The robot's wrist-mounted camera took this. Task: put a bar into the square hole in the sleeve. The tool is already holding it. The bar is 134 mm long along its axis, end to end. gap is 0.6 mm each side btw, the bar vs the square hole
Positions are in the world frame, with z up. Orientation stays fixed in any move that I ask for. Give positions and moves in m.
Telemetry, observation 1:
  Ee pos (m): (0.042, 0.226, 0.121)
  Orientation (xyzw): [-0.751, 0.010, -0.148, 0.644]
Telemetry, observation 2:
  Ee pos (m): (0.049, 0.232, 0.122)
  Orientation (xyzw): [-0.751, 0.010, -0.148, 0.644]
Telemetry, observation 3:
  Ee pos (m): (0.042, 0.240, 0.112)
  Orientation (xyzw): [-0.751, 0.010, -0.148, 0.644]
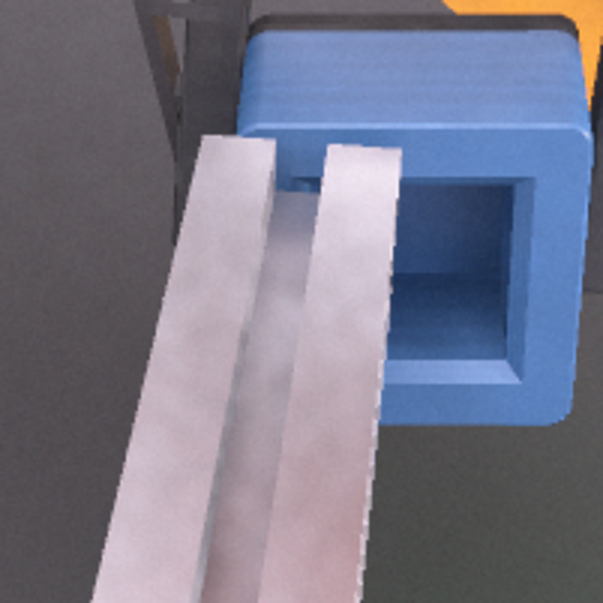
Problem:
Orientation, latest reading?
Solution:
[-0.751, 0.010, -0.148, 0.644]
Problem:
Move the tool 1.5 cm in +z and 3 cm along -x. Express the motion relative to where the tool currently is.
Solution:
(-0.030, 0.000, 0.015)
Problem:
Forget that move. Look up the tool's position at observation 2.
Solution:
(0.049, 0.232, 0.122)
